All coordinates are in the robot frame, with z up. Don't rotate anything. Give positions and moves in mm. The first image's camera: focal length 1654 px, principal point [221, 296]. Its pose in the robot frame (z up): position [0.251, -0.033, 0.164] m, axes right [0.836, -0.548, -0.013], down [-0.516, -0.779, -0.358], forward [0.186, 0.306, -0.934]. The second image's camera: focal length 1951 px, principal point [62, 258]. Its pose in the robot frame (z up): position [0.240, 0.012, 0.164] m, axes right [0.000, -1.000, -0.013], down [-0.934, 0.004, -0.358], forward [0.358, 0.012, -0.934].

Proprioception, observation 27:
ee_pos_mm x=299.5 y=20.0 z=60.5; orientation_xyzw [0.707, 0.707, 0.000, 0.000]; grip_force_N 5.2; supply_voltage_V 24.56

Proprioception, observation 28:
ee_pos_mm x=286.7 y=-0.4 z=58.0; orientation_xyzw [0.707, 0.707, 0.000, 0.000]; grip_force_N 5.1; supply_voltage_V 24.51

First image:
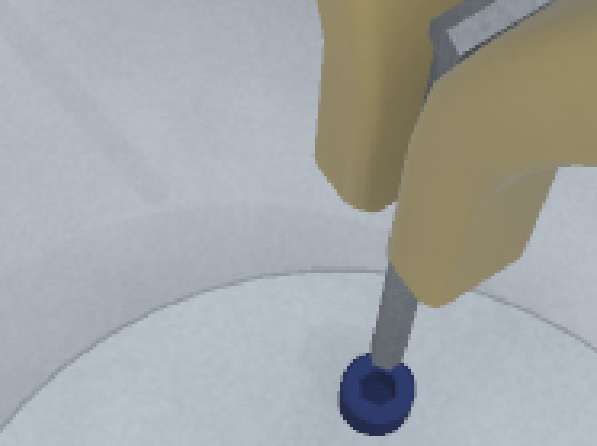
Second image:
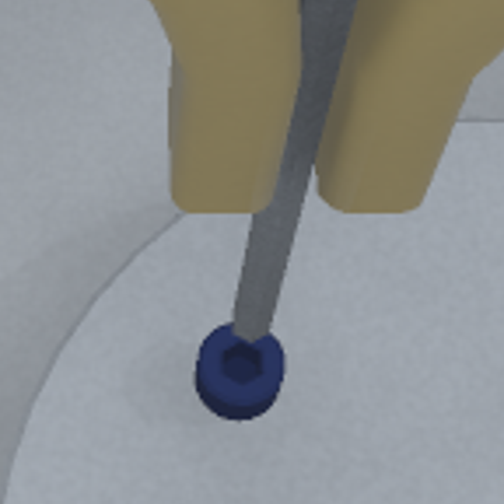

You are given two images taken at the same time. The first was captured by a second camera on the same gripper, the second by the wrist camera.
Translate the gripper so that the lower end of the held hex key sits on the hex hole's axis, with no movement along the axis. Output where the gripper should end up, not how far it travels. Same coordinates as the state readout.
x=286.7 y=-0.4 z=58.0
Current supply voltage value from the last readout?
24.51 V
